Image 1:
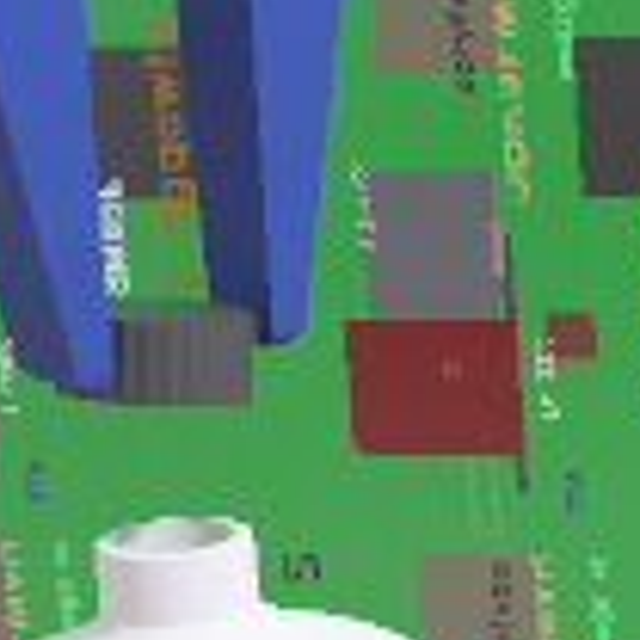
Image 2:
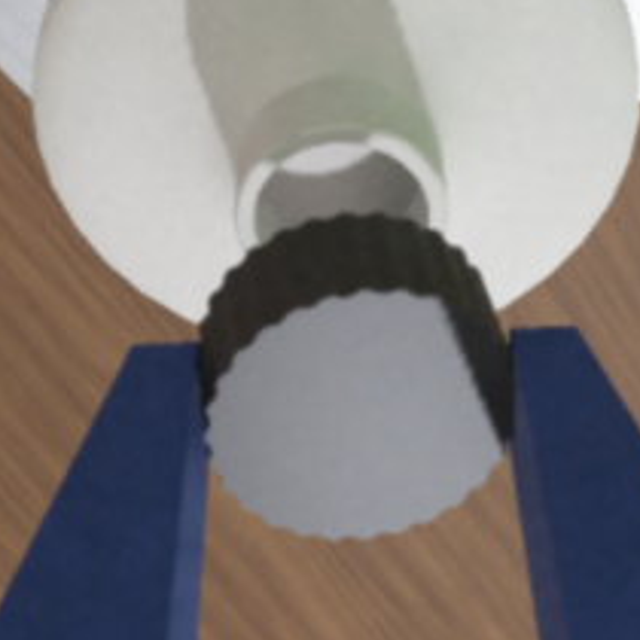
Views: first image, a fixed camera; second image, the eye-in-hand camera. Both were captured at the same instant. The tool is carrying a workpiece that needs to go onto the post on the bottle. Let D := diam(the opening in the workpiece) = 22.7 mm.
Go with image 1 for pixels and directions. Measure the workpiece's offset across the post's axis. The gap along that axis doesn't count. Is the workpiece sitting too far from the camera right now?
Yes
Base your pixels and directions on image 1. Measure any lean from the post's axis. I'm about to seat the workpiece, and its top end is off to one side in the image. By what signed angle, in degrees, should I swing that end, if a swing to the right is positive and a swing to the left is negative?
-6°
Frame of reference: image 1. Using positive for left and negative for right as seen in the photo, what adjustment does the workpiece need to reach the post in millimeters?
-0.7 mm
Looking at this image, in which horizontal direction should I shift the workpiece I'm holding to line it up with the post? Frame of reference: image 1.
To the right.
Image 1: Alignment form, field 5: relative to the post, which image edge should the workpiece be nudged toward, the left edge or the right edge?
Right edge
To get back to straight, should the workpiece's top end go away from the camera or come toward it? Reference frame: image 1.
Toward
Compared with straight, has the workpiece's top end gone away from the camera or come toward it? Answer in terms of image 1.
Away
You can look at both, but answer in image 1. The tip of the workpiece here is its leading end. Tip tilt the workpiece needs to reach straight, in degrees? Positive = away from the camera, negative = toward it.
+3°
